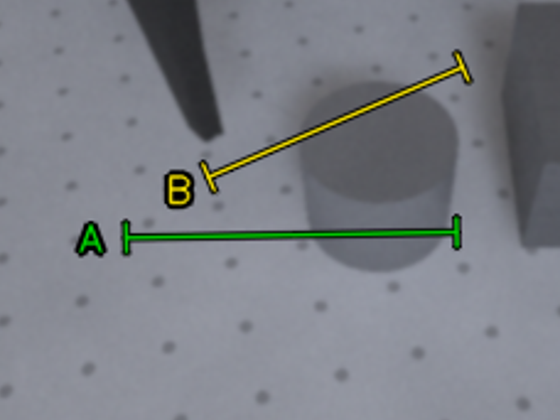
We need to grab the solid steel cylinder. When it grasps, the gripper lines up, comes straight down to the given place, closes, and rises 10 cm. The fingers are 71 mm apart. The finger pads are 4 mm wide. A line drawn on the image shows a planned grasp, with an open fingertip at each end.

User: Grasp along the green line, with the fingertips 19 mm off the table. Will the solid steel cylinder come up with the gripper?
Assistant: No
